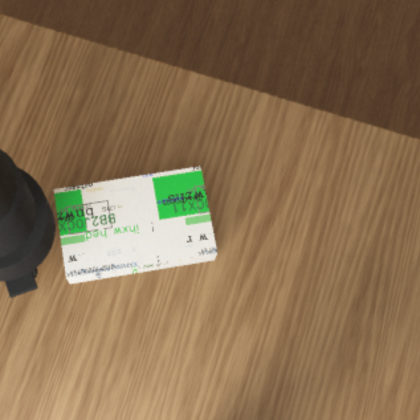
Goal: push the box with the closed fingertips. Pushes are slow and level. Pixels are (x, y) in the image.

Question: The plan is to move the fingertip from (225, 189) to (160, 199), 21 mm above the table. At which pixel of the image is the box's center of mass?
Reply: (135, 225)

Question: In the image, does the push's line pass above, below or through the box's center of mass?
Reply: Above it

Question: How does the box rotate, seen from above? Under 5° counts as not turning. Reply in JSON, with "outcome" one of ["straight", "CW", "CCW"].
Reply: {"outcome": "CCW"}
